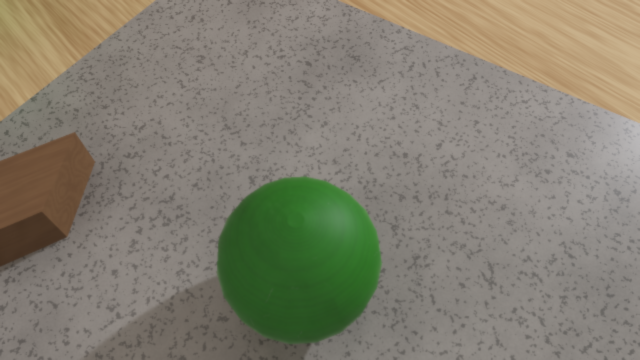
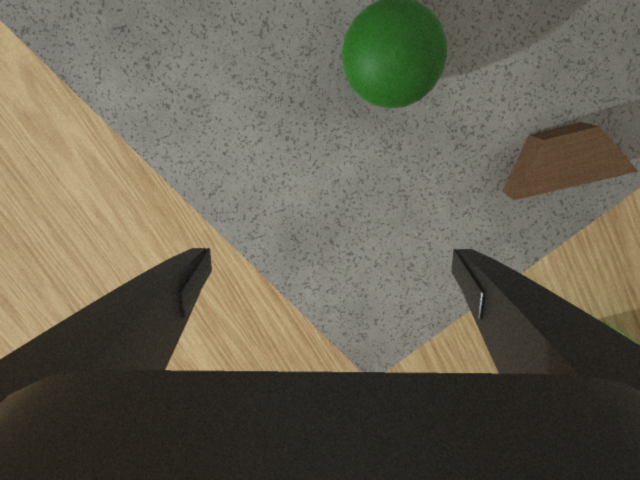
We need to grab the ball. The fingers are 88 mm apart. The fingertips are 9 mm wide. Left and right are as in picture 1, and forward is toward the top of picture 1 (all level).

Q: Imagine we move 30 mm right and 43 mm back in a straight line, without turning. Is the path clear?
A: Yes
